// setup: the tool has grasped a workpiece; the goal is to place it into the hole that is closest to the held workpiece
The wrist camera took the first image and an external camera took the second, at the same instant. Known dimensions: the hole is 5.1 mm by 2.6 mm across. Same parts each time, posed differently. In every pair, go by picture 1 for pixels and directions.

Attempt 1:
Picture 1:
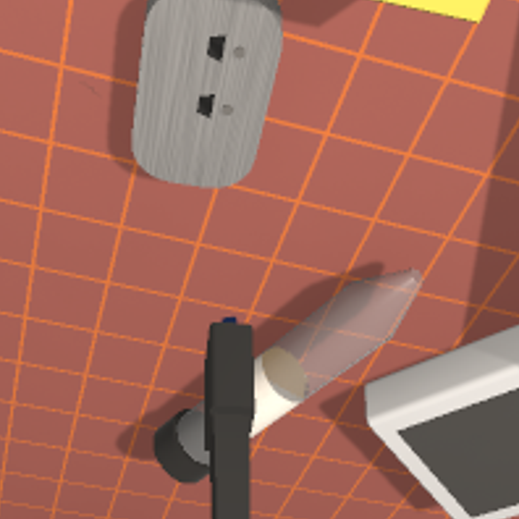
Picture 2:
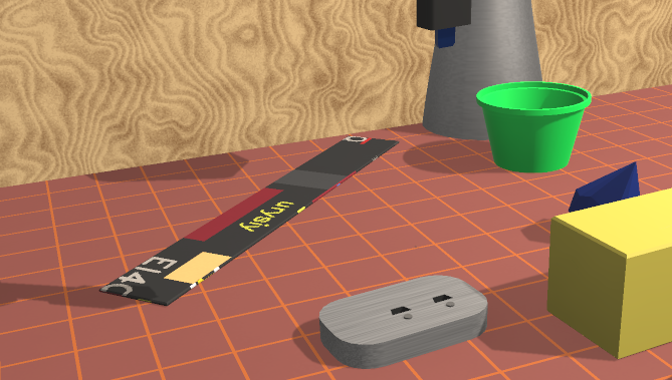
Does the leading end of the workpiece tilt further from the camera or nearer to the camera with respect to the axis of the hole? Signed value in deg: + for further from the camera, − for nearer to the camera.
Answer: -0.5

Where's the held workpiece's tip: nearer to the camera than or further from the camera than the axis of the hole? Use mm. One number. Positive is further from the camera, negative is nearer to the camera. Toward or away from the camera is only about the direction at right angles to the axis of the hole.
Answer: +1
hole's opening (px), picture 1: (215, 47)

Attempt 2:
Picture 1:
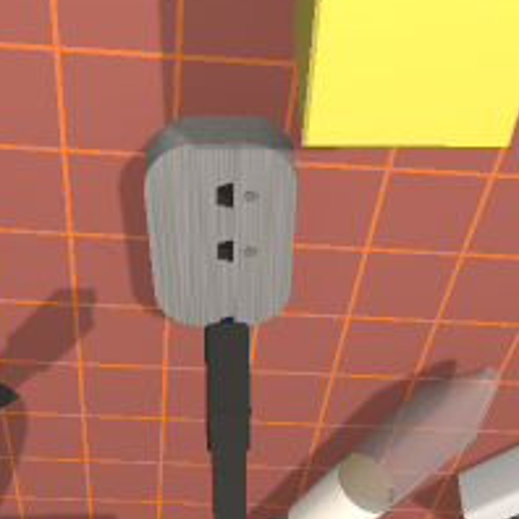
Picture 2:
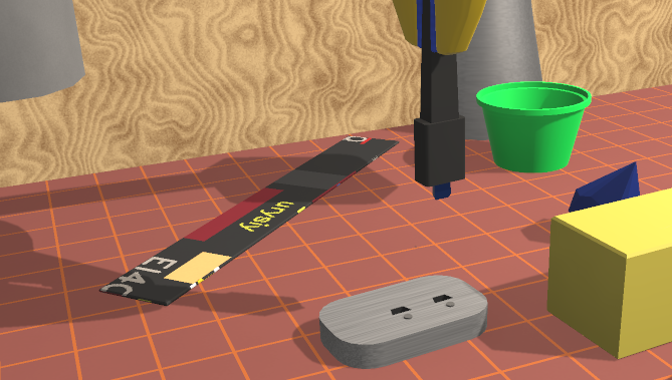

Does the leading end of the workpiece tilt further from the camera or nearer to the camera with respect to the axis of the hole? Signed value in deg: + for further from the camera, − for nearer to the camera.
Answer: 0.0

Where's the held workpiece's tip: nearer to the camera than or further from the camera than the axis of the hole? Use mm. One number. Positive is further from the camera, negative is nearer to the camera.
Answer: 0
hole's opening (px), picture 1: (224, 196)
